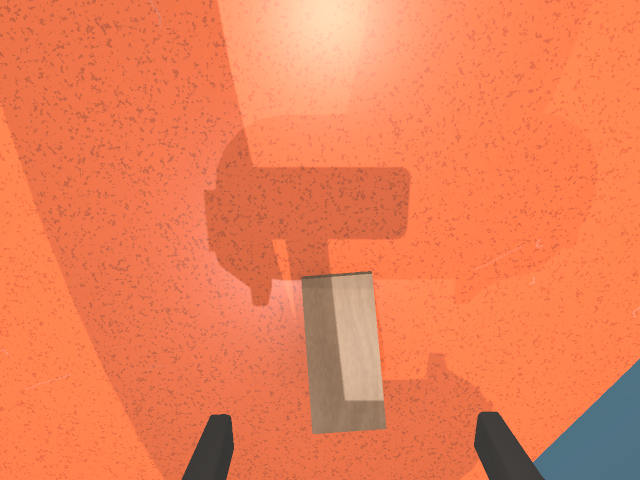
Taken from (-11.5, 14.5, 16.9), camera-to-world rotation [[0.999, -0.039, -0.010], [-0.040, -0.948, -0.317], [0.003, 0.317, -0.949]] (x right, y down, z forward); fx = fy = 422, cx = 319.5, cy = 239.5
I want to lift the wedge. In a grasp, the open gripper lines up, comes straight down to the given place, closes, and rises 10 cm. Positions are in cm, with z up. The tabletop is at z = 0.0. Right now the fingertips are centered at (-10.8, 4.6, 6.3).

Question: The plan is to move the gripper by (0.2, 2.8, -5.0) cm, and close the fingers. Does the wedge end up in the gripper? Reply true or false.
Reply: false

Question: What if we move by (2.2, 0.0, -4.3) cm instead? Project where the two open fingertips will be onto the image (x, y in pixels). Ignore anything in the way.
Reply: (306, 352) and (491, 350)

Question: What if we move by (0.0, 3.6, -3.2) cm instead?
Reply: (239, 285) and (452, 283)
